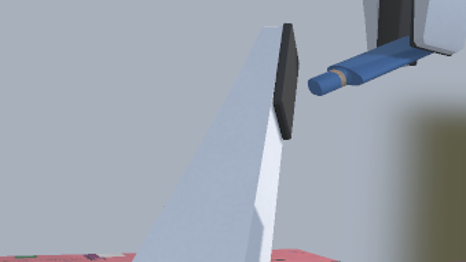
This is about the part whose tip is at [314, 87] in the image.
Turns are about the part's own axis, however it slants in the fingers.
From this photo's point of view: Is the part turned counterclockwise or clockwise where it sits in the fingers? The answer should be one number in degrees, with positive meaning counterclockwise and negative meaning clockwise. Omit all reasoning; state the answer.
-19.7
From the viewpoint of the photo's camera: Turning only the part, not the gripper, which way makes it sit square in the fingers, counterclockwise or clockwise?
counterclockwise
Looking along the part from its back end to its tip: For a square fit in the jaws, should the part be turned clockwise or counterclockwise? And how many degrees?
19.7° clockwise
